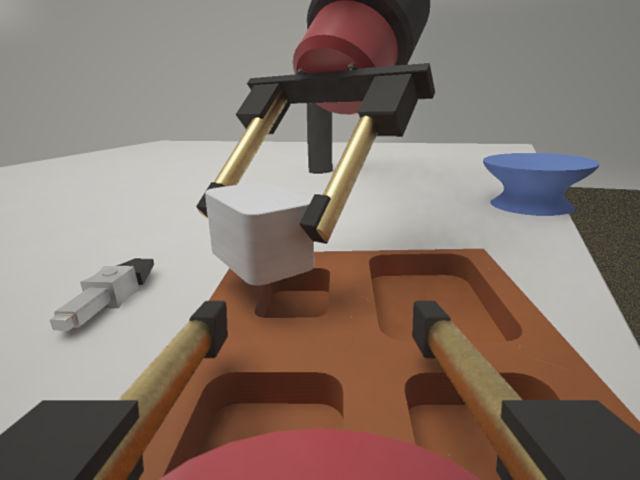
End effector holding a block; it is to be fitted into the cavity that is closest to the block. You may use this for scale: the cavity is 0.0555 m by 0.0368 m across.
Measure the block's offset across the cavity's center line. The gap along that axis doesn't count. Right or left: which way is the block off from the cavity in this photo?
It's off to the left.
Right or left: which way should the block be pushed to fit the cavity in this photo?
It should be pushed to the right.
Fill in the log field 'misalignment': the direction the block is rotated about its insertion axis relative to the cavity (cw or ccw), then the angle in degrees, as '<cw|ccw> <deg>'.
ccw 38.6
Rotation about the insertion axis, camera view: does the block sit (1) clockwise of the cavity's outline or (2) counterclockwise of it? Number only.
2
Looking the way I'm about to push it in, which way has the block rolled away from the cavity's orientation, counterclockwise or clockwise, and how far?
Counterclockwise, 38.6°.
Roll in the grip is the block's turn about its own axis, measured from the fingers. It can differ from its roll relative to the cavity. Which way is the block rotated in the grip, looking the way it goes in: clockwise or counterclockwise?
clockwise
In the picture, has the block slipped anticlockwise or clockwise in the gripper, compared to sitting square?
clockwise
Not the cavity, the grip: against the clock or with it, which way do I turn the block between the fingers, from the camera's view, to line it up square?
against
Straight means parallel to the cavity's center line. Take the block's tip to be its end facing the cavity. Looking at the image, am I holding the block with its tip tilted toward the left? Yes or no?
Yes
